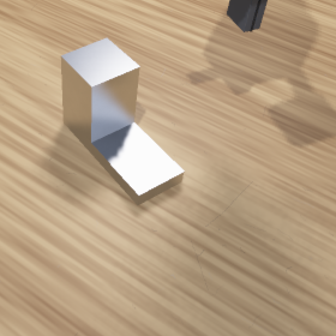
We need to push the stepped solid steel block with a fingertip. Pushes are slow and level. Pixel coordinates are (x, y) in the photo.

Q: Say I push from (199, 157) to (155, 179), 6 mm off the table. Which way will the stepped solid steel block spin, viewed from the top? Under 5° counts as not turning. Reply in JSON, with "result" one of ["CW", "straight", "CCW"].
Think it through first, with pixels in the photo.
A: In the photo, it goes mostly left.
The center of mass is at (106, 110). Projected to the push's height, it's at (105, 129).
The push's line passes below the center of mass.
Pushing left, below the center of mass, turns it clockwise.
Answer: {"result": "CW"}
